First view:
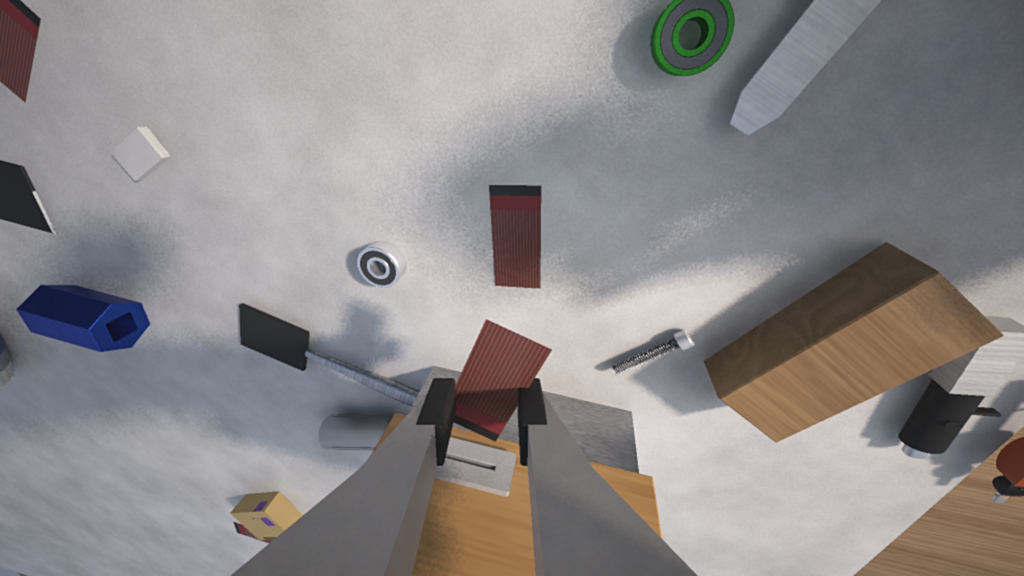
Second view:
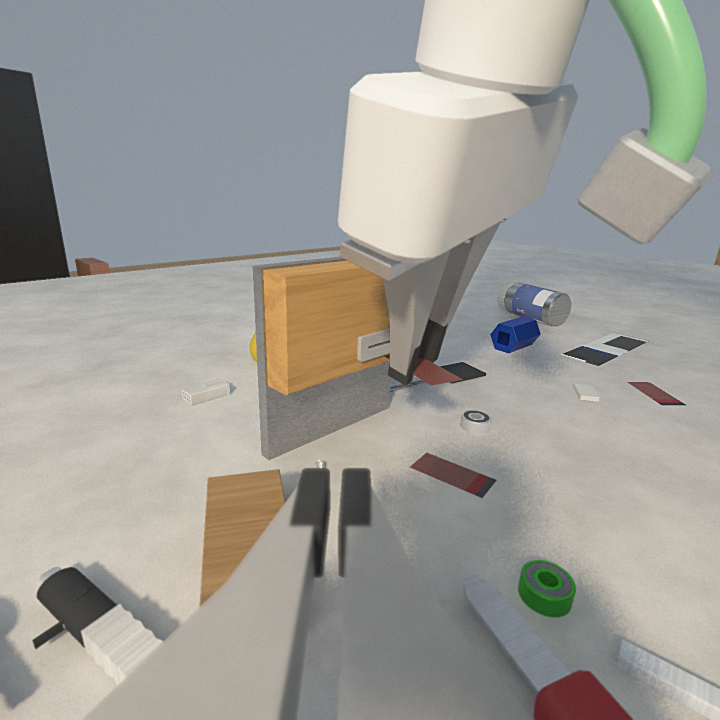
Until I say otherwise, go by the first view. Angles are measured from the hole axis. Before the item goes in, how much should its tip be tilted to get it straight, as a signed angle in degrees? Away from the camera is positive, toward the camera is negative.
-2.2°
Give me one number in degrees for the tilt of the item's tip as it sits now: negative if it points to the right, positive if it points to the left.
+14.9°
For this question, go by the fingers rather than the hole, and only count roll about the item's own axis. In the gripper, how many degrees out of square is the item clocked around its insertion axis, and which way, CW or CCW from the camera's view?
12.9° CW
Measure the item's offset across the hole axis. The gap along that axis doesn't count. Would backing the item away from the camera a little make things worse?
Yes
